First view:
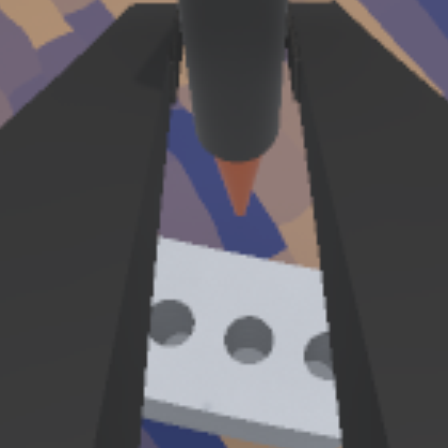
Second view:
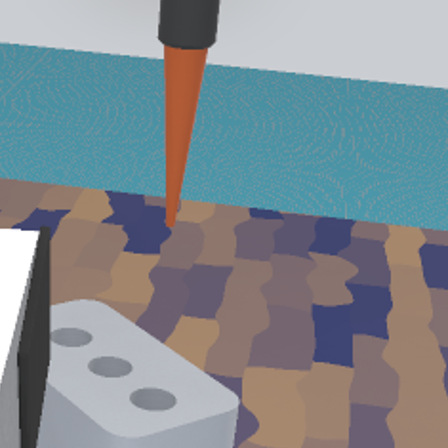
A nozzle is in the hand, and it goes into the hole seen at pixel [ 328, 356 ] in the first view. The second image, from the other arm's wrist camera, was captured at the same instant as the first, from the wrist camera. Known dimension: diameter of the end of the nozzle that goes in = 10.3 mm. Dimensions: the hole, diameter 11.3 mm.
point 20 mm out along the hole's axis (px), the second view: (160, 323)
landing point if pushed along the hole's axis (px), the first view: (240, 254)
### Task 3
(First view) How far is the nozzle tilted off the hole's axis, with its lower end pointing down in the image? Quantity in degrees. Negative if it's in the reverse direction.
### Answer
0
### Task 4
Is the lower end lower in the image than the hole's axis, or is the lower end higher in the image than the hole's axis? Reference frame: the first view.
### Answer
higher
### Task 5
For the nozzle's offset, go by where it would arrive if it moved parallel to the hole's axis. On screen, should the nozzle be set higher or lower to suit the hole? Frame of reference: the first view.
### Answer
lower
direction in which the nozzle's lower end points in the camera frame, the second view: [-0.05, 0.86, 0.51]
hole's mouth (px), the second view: (153, 399)
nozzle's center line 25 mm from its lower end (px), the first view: (238, 167)
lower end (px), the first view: (240, 211)
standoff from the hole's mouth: 31.8 mm
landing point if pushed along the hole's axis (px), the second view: (159, 340)
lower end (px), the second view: (170, 225)
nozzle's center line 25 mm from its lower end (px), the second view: (179, 125)
